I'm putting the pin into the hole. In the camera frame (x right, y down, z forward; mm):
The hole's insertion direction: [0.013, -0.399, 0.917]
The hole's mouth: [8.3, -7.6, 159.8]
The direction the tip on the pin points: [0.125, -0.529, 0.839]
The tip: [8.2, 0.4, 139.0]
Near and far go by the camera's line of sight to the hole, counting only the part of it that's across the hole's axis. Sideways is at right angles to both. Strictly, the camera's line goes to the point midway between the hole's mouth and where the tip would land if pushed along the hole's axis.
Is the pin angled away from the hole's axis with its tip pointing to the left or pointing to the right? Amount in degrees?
right, 7°
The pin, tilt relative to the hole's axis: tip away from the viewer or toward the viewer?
toward
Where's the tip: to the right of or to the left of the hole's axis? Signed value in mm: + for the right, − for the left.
0
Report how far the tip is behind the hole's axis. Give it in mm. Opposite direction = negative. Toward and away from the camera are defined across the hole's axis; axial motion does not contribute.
-1
